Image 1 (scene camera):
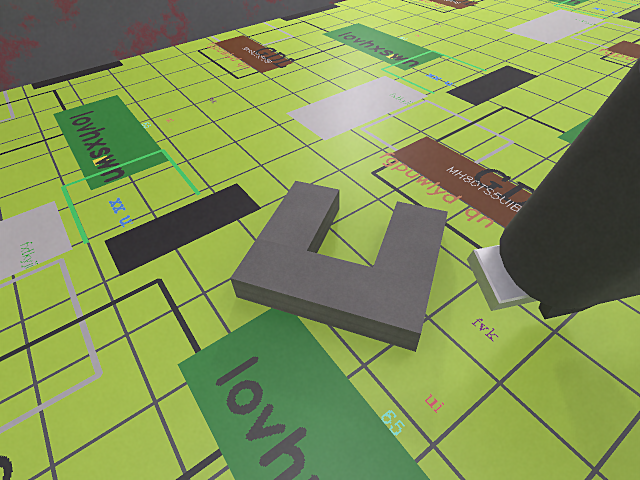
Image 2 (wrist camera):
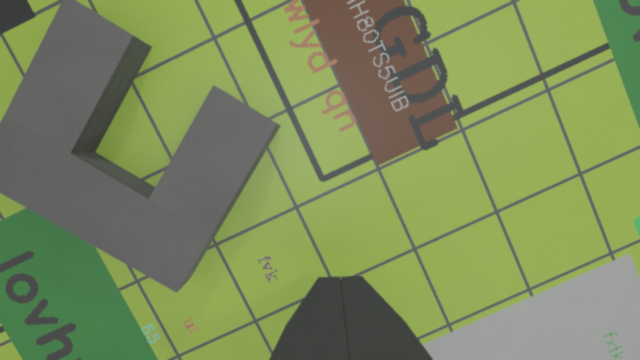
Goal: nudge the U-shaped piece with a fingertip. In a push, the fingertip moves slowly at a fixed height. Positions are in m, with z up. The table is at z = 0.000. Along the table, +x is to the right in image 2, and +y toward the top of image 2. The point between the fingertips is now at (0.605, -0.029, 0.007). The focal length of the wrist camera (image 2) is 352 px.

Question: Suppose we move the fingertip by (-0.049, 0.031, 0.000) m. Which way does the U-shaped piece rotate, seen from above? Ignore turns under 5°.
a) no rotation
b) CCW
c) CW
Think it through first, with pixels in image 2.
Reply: The push goes from (340, 280) to (200, 197).
In image 2, it goes mostly left.
The center of mass is at (128, 159).
The push's line passes through the center of mass.
Pushing left, through the center of mass, slides it with almost no turn.
Answer: a

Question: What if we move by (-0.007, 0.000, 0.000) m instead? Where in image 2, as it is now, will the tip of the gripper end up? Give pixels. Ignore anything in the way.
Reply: (320, 280)
